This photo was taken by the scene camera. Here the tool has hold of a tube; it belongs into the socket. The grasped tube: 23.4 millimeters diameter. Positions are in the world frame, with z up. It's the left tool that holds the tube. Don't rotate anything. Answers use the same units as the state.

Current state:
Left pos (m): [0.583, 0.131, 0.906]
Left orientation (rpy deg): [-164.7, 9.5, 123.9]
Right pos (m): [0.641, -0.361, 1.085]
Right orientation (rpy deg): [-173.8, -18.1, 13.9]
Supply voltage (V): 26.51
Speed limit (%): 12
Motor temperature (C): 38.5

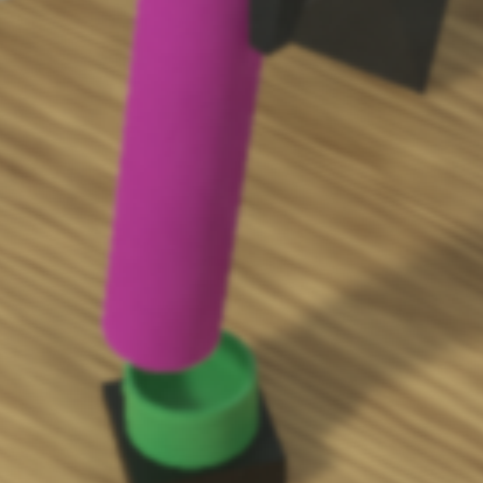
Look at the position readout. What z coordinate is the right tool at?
1.085 m
